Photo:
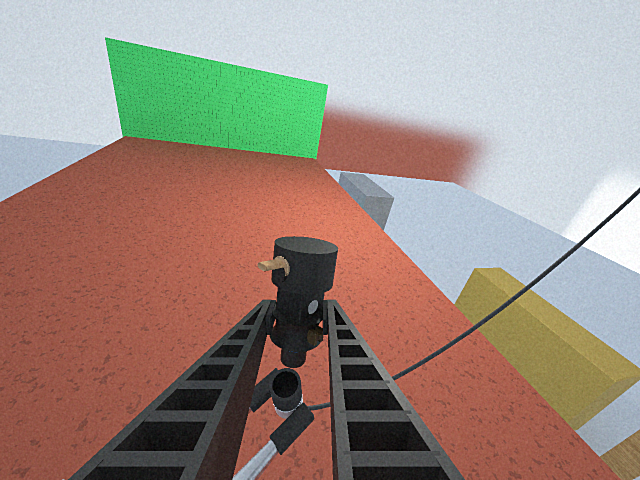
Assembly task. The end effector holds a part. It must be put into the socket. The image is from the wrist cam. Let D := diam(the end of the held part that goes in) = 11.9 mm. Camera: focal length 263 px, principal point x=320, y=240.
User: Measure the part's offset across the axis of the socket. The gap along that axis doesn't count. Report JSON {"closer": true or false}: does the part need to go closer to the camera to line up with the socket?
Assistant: {"closer": false}
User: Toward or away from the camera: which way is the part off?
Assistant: Toward the camera
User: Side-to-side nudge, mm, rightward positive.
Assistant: -5.6 mm
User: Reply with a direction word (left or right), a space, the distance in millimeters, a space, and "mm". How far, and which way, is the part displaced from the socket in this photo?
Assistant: right 5.6 mm
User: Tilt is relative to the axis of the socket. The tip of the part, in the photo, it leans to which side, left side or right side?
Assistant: left
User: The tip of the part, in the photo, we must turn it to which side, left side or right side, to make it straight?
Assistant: right
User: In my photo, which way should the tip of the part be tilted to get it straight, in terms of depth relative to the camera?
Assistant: Away from the camera
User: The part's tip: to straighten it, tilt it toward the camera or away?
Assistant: Away, by 23°.
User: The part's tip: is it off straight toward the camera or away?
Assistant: Toward, by 23°.
